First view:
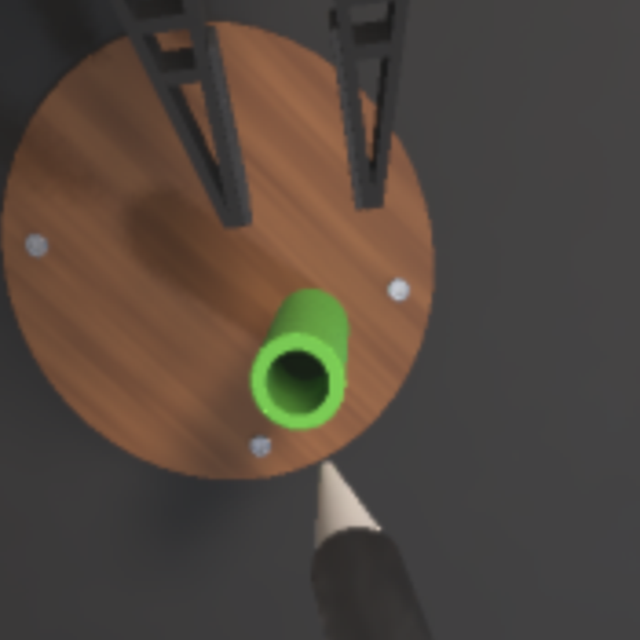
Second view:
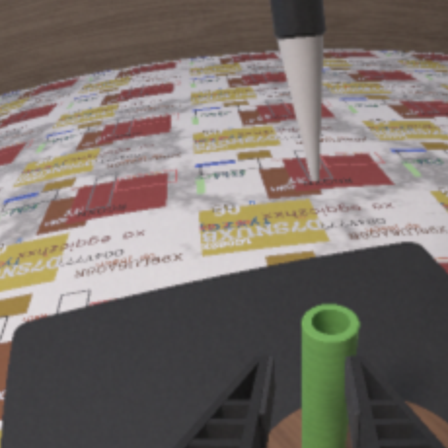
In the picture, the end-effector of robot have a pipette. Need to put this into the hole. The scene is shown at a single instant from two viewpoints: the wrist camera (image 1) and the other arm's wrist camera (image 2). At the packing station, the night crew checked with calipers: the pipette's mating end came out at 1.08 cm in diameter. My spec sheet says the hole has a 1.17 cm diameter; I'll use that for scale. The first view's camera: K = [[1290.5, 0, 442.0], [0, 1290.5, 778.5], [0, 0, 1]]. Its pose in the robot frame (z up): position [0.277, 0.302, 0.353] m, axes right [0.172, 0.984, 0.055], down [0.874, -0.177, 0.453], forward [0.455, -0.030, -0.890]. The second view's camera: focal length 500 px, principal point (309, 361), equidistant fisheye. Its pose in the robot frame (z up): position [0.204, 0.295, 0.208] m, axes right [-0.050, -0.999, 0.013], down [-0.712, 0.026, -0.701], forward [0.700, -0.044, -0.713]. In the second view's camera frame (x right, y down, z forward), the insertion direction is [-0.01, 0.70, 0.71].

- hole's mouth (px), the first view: (297, 382)
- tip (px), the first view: (326, 469)
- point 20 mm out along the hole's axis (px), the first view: (292, 404)
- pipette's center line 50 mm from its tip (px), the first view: (369, 611)
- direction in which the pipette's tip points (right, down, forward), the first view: [-0.18, -0.54, 0.82]
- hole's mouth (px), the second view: (330, 321)
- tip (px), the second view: (315, 179)
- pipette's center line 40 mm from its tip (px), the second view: (299, 24)
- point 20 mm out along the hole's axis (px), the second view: (333, 266)
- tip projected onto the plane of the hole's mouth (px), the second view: (312, 308)
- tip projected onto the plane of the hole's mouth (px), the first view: (332, 413)
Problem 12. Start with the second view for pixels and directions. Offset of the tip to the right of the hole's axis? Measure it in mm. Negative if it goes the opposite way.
-5.6
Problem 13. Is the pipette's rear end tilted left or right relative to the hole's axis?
left
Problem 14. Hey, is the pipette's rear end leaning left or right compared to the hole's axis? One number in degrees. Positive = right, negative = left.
-7
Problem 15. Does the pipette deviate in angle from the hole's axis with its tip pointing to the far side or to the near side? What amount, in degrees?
near side, 7°
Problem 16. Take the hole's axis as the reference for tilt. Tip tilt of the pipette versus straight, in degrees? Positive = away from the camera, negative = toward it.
-7°
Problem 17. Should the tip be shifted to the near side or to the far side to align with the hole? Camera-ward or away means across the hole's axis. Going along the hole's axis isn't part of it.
near side
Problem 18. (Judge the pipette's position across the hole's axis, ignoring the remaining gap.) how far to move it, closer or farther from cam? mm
closer, 6.0 mm
